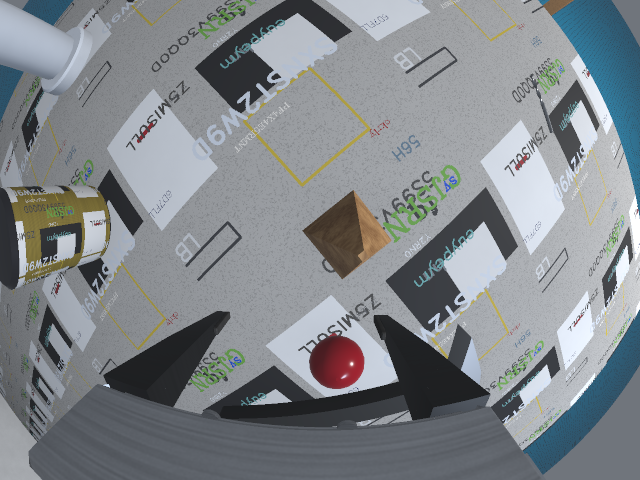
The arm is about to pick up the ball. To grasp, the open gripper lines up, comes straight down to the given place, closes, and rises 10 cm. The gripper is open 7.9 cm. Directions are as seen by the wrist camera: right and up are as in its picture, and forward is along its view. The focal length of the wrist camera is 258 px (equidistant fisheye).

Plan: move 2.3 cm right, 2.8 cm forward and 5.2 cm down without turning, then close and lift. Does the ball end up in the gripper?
No

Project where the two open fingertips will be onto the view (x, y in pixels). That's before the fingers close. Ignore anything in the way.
(281, 374) and (393, 372)

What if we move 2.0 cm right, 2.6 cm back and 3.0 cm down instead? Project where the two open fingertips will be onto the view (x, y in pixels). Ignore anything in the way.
(258, 387) and (418, 384)

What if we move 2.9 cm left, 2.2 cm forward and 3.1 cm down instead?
(205, 345) and (320, 353)

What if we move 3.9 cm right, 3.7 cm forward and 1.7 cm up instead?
(302, 276) and (416, 276)

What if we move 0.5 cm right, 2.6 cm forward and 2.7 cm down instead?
(252, 341) and (370, 343)
